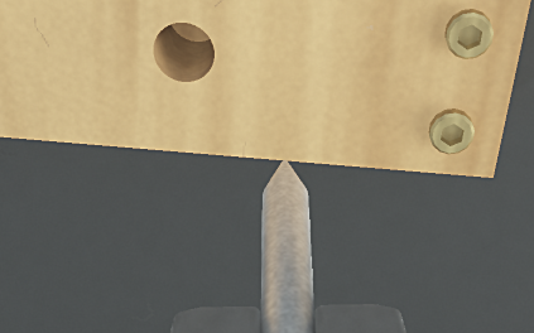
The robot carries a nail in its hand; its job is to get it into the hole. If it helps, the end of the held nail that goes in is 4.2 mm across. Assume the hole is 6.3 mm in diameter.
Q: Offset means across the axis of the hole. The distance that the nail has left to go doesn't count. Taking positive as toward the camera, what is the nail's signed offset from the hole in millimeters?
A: -3.8 mm
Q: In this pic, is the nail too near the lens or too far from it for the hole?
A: Too far
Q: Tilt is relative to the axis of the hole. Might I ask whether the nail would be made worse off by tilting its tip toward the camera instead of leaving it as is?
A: Yes
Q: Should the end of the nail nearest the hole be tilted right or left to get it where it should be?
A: right
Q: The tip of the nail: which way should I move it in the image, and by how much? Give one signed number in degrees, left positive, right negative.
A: -3°
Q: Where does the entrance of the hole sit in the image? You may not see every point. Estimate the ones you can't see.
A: (183, 52)
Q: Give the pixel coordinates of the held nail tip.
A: (284, 163)
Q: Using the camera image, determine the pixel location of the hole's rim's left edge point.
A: (153, 45)
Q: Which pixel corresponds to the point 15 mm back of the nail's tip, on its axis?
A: (286, 251)
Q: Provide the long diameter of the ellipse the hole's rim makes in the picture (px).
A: 63
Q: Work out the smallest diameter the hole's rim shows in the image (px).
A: 58
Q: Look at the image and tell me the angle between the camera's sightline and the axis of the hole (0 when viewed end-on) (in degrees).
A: 22
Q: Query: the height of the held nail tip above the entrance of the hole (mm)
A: 11.9
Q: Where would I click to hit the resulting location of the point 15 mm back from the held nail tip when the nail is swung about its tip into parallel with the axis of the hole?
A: (277, 244)
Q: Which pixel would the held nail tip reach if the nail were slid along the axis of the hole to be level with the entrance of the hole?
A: (289, 111)
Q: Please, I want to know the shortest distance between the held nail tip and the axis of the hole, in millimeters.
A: 12.4
